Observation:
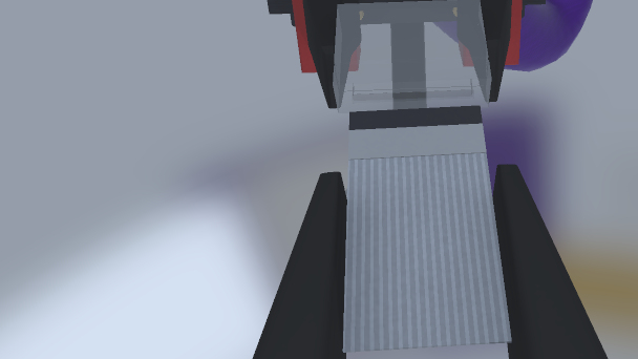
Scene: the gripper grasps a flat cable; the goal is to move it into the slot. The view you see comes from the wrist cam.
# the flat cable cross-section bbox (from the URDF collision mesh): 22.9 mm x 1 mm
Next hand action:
Shift the flat cable 10.1 mm farther from the camera. Then guide it straight in.
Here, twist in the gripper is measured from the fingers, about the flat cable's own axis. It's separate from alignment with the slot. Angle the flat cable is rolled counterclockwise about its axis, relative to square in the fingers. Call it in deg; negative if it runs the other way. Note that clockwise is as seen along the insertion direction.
0.0
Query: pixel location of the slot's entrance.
(413, 96)
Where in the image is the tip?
(415, 110)
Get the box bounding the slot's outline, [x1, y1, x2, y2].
[352, 90, 472, 102]
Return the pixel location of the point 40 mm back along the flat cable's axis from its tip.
(427, 339)
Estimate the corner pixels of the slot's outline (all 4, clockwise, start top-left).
(352, 95), (472, 90), (472, 97), (353, 102)
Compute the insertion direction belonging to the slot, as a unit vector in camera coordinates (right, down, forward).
[-0.05, -0.79, 0.60]
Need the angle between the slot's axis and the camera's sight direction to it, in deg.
50.1°
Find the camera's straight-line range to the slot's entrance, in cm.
12.3 cm
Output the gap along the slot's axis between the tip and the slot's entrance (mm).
11.7 mm
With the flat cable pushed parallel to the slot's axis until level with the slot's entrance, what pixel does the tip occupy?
(412, 61)
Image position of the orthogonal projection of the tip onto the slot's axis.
(415, 143)
